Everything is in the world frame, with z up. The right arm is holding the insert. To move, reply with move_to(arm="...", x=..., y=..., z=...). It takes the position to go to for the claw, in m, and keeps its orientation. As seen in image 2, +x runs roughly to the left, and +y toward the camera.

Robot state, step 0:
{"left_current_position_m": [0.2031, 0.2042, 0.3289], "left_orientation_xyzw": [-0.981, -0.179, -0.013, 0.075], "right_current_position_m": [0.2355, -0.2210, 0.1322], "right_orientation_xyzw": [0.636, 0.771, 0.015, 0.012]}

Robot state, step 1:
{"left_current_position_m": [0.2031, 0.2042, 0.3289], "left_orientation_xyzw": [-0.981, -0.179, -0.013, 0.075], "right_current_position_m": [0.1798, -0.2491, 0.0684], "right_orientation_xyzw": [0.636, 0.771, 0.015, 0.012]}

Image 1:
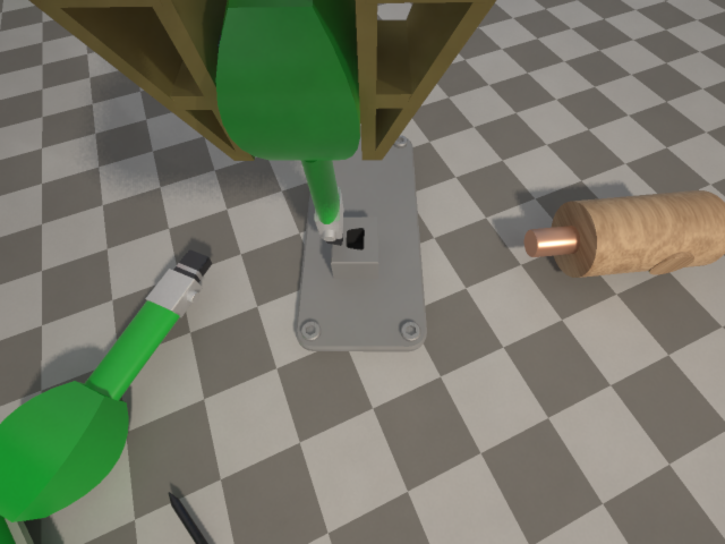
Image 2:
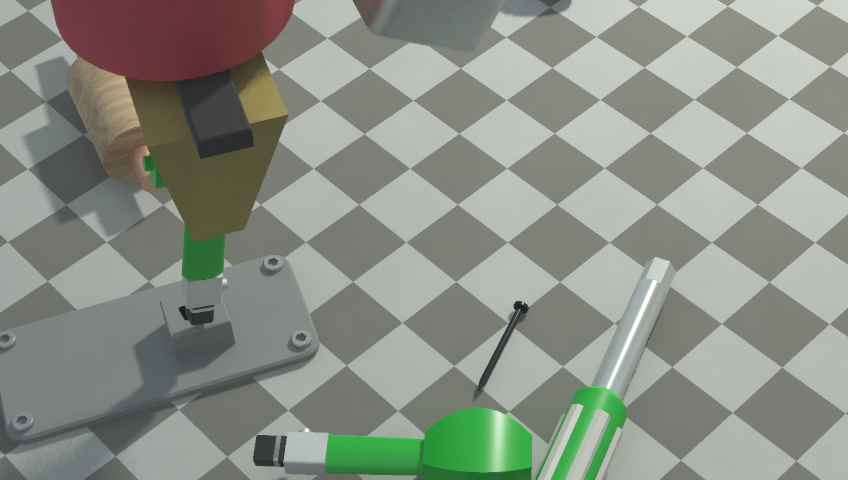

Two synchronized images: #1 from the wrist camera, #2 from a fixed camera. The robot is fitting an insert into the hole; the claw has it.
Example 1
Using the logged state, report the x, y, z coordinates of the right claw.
[0.1798, -0.2491, 0.0684]

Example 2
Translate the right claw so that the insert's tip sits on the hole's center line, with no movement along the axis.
move_to(arm="right", x=0.1819, y=-0.2553, z=0.0684)

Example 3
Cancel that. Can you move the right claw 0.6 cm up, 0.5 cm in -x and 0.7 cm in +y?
move_to(arm="right", x=0.1748, y=-0.2421, z=0.0744)
